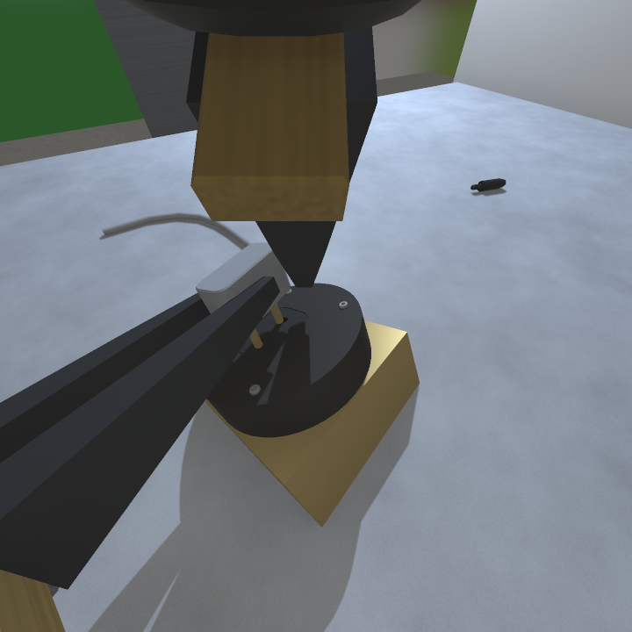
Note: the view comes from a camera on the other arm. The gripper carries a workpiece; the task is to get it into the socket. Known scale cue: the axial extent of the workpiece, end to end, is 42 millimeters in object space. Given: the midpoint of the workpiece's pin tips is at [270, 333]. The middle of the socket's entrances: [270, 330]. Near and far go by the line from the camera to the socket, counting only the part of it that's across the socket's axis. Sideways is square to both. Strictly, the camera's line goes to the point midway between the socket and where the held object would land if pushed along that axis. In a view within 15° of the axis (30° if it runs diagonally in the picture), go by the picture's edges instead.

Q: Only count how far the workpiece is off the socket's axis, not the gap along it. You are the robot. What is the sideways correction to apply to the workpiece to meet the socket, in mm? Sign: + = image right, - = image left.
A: +1.0 mm
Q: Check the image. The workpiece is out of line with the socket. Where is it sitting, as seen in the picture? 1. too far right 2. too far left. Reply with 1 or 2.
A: 2
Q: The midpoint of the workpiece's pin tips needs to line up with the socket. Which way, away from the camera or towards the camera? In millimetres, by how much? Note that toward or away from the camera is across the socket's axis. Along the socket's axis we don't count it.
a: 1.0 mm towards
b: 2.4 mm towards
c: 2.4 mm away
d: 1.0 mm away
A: c
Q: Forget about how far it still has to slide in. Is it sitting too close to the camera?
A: Yes
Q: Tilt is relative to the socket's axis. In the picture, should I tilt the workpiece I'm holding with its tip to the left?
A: No
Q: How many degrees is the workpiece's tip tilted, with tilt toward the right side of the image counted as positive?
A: -3.0°
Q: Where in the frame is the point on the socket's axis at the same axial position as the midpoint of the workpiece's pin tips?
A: [270, 330]
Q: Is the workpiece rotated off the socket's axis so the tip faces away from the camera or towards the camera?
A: Away
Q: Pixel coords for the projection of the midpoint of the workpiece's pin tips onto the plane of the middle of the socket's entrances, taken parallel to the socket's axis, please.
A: [270, 334]
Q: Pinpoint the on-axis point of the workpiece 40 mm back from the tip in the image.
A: [239, 267]
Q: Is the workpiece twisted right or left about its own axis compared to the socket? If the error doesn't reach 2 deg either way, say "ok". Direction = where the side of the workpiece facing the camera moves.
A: Right
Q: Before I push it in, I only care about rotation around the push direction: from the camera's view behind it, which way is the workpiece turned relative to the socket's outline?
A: Counterclockwise
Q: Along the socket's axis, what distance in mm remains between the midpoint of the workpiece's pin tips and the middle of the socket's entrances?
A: 0.4 mm
